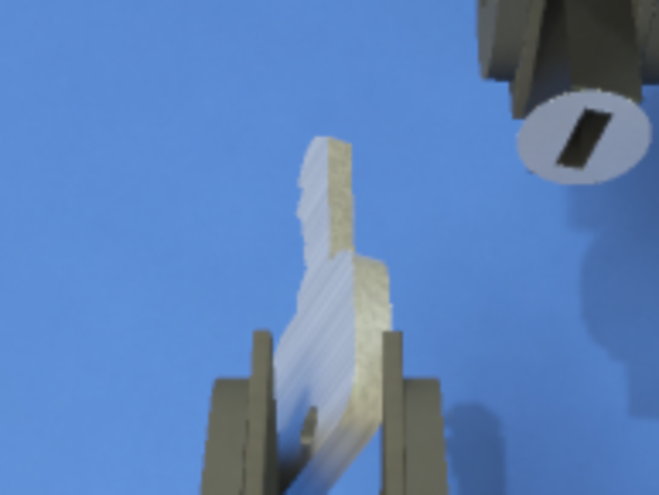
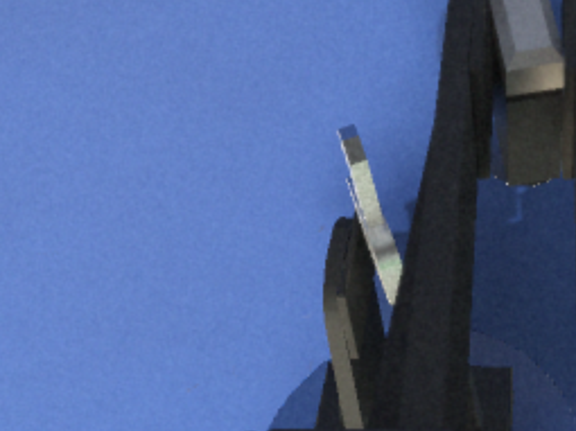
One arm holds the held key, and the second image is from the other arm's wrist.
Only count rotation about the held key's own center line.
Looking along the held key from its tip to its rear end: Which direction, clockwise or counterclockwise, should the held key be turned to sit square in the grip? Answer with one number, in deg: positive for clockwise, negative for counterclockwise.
+25
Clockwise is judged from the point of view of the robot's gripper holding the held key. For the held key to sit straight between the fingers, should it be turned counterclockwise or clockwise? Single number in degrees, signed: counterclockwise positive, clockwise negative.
+25
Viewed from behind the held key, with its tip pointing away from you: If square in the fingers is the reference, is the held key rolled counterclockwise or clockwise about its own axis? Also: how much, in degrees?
25 degrees clockwise
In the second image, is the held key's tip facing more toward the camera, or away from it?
Toward
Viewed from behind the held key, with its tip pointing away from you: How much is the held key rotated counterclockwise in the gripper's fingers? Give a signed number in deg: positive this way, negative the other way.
-25
